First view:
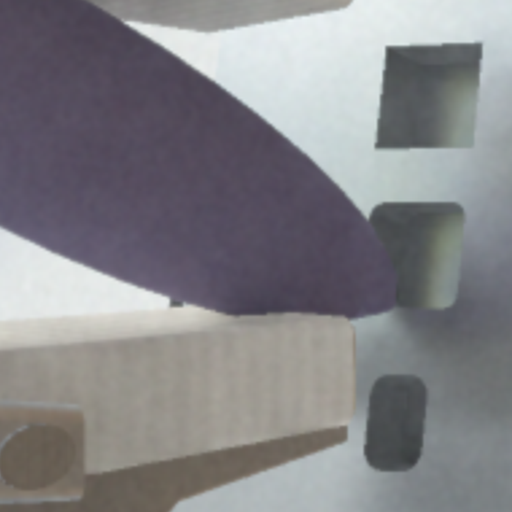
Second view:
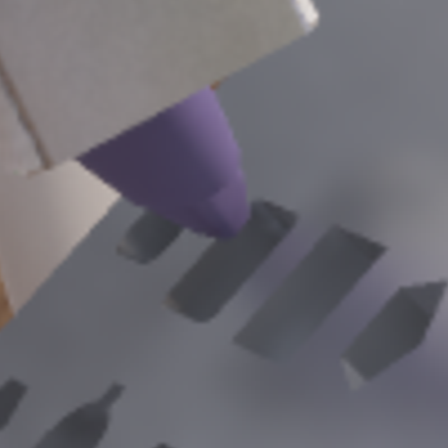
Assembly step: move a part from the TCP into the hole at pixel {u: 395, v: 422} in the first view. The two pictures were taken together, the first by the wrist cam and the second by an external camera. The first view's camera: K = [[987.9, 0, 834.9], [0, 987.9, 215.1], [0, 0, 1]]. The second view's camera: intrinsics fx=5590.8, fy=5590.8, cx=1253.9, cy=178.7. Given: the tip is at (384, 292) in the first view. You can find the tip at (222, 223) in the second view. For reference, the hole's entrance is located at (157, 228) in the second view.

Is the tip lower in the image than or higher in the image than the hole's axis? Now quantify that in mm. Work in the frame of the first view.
Higher, 14.4 mm
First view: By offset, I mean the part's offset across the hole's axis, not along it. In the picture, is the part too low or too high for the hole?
It's too high in the picture.
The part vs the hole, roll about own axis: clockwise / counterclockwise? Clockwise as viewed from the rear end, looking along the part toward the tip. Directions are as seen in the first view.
Counterclockwise
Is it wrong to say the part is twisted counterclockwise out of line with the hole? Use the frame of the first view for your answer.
No
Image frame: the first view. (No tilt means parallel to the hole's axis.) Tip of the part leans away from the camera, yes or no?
No
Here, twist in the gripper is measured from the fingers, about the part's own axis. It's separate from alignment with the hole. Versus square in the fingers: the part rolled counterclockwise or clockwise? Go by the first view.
Counterclockwise
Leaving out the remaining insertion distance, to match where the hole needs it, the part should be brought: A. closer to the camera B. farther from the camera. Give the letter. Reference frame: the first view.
A
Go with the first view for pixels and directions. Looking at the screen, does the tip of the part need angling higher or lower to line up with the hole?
Higher
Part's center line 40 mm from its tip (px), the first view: (56, 114)
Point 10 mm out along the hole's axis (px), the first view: (335, 425)
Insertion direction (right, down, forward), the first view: [0.19, 0.17, 0.97]
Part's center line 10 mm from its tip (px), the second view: (160, 146)
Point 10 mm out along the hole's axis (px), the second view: (77, 154)
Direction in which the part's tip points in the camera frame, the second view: [0.41, 0.65, 0.64]
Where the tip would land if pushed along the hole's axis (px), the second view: (231, 231)
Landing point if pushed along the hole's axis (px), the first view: (389, 293)
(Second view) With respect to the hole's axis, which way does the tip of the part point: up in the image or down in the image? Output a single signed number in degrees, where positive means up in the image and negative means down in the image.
-7
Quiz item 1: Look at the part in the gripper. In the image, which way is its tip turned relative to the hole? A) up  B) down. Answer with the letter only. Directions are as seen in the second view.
B
